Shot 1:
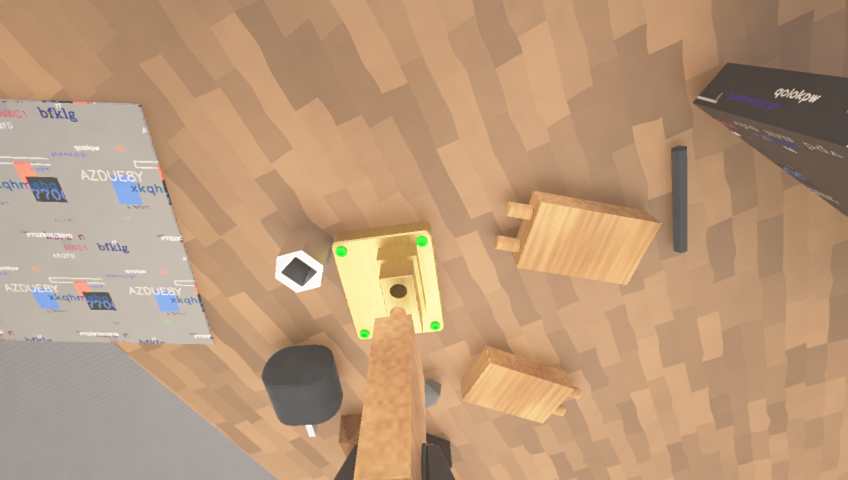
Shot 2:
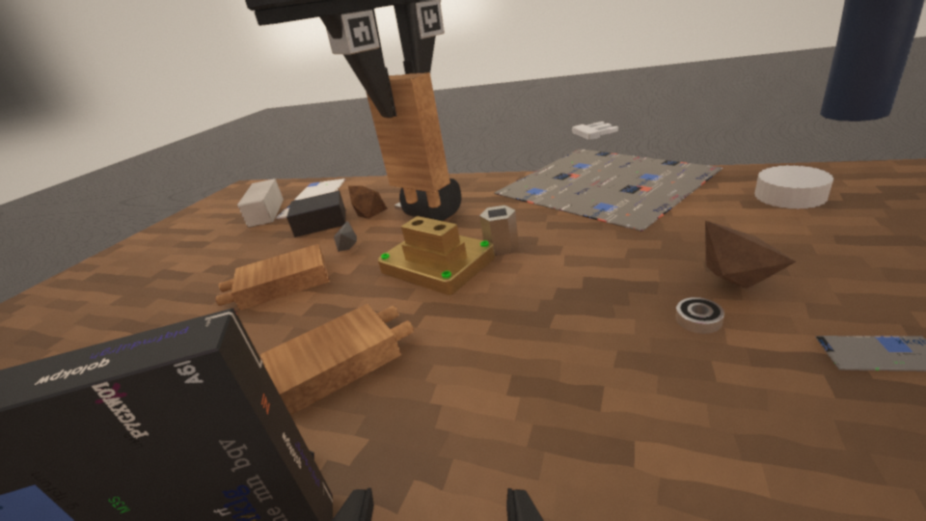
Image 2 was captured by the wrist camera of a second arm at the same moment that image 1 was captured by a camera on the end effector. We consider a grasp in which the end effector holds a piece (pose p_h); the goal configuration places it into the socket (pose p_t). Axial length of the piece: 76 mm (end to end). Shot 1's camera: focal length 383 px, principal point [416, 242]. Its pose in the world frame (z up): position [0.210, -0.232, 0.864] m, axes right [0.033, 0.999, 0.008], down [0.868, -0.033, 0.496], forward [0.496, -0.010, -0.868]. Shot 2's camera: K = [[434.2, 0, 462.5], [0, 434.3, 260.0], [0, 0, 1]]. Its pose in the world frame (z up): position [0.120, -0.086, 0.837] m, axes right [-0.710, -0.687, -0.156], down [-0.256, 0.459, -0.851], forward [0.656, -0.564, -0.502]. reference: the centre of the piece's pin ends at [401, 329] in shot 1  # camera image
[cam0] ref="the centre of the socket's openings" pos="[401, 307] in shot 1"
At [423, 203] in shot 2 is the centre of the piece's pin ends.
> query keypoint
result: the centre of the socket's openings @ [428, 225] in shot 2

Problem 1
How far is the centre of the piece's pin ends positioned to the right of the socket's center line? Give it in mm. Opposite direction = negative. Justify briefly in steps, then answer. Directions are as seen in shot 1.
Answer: Tip at [401, 329], socket at [401, 307]
Gap along the axis ≈ 15.7 mm
Pushed straight in, it lands at [402, 306]
Its miss has a component of 0.7 px right
Scale that way ≈ 2.05 px/mm
Offset = 0.7 / 2.05 = 0.3 mm
=> +0.3
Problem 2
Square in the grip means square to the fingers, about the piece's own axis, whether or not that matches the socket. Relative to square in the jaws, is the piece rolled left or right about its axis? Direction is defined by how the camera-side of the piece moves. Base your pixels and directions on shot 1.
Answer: Left
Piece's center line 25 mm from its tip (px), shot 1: [400, 373]
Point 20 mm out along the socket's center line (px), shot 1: [400, 336]
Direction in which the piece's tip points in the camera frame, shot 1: [-0.01, -0.49, 0.87]
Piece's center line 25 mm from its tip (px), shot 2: [415, 166]
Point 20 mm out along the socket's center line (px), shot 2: [422, 197]
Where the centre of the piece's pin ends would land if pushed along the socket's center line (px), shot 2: [428, 225]
